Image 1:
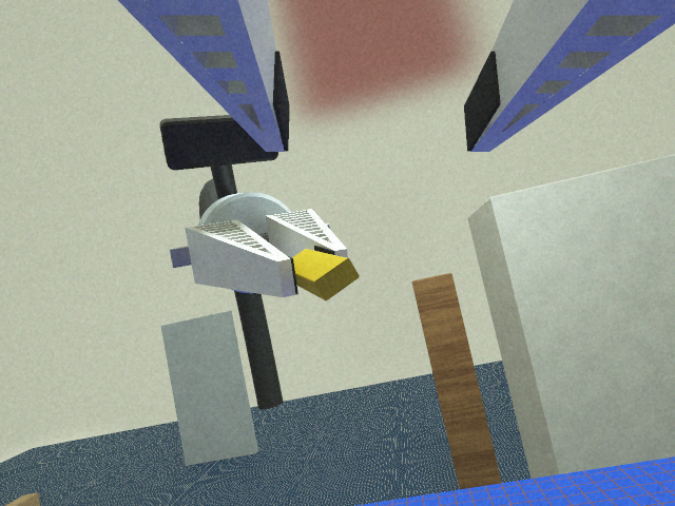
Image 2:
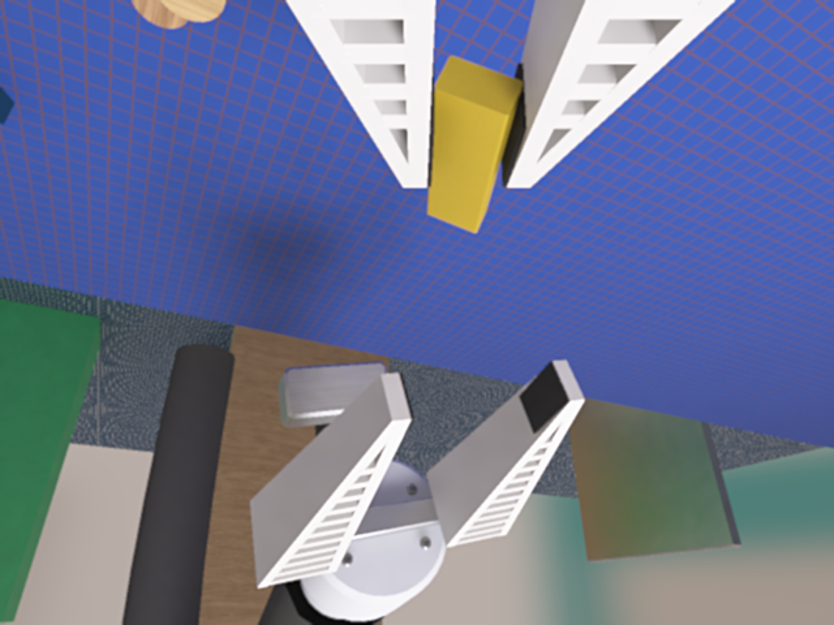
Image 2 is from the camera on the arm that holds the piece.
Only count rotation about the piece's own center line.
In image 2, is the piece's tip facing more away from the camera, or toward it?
away

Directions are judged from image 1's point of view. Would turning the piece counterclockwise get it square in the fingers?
no
